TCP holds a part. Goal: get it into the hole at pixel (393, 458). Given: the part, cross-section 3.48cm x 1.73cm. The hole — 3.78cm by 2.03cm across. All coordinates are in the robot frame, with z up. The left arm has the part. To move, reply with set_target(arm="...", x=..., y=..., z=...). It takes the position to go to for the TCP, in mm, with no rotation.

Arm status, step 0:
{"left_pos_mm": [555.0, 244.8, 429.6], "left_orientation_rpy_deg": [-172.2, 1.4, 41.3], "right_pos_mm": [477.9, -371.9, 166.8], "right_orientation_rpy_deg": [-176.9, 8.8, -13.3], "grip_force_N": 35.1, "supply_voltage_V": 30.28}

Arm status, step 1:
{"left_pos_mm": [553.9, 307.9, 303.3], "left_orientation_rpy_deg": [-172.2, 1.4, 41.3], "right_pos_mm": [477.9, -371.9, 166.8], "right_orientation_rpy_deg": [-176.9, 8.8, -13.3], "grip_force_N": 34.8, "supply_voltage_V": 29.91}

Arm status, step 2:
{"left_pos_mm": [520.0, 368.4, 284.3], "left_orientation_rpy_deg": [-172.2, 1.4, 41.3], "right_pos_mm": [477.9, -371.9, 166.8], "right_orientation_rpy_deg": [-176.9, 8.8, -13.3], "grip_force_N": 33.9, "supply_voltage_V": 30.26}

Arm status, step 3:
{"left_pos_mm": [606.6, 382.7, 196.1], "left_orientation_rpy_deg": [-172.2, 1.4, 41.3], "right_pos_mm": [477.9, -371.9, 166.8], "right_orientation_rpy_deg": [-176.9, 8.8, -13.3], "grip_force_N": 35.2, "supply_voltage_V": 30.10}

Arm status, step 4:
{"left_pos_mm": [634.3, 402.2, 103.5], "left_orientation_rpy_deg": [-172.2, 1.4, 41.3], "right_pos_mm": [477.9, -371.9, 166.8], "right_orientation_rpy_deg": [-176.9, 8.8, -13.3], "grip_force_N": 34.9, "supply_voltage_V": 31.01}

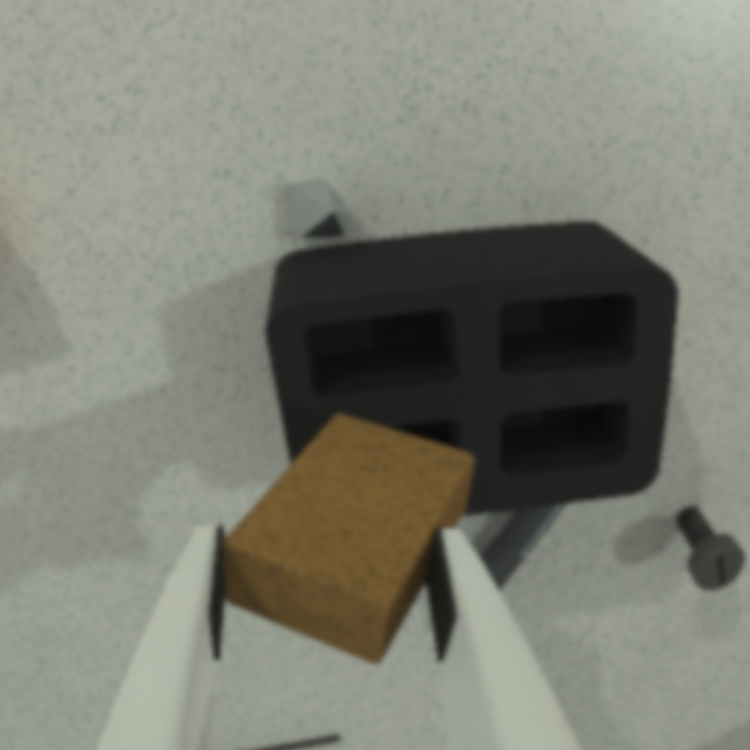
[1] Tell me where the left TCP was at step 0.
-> [555.0, 244.8, 429.6]
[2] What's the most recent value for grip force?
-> 34.9 N
